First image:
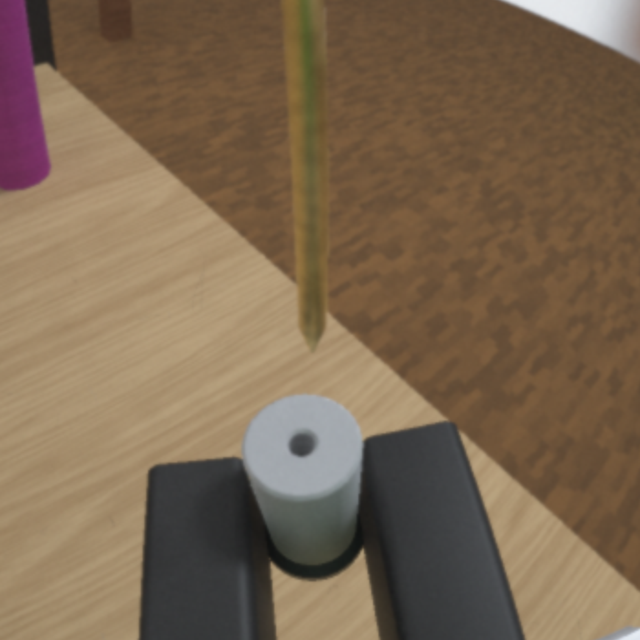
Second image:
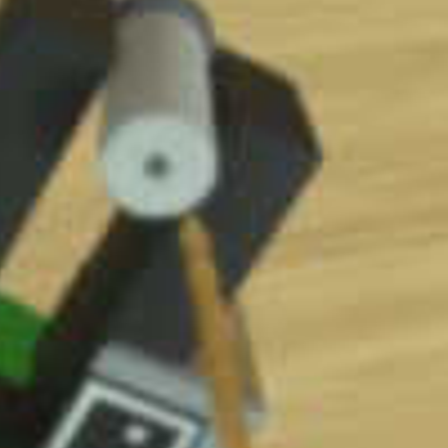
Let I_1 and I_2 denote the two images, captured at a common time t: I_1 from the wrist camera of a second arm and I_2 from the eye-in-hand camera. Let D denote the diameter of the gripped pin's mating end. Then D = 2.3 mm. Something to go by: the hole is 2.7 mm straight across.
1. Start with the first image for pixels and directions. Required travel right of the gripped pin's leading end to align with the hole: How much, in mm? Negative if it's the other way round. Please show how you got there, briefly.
Leading end at (312, 351), hole at (301, 443)
Gap along the axis ≈ 11.3 mm
Pushed straight in, it lands at (318, 417)
Its miss has a component of 19.3 px right
Scale that way ≈ 10.07 px/mm
Offset = 19.3 / 10.07 = 1.9 mm
Answer: -1.9
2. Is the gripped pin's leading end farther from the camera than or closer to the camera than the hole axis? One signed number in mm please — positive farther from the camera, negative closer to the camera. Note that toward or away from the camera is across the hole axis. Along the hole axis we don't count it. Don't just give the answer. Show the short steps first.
The first image: leading end at (312, 351), hole at (301, 443)
The second image: leading end at (190, 216), hole at (156, 168)
Let g be the gap along the axis, d the offset away from the first image's camera, and s the offset to the right in the first image
s ≈ 1.9 mm
In the first image it looks 7.5 mm out along the axis: 0.45 g + 0.89 d - 0.03 s = 7.5
In the second image it looks 4.5 mm out along the axis: 0.5 g - 0.74 d + 0.45 s = 4.5
Solving: g = 11.4 mm, d = 2.7 mm
Answer: 2.7
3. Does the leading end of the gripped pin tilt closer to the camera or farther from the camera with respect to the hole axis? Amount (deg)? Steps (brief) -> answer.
If it were straight, the gripped pin would be seen about 36° from end-on
It's seen about 39° from end-on
Its back end leans 39 - 36 = 3° farther from the camera, so its leading end points closer to the camera
Answer: 3° closer
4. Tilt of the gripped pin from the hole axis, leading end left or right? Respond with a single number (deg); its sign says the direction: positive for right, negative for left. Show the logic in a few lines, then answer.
Leading end at (312, 351)
20 mm back along its center line: (308, 139)
If it were straight, that would be at (290, 148)
The difference has a component of 20.0 px right
At about 16.64 px/mm, that's 20.0 / 16.64 = 1.2 mm
Its back end leans asin(1.2 / 20) = 3° that way, so its leading end points left
Answer: -3
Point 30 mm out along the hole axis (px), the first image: (264, 198)
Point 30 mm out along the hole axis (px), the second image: (159, 351)
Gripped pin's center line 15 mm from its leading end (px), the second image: (208, 309)
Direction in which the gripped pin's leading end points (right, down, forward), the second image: [-0.10, -0.56, 0.82]
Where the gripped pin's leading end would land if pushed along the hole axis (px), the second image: (186, 156)
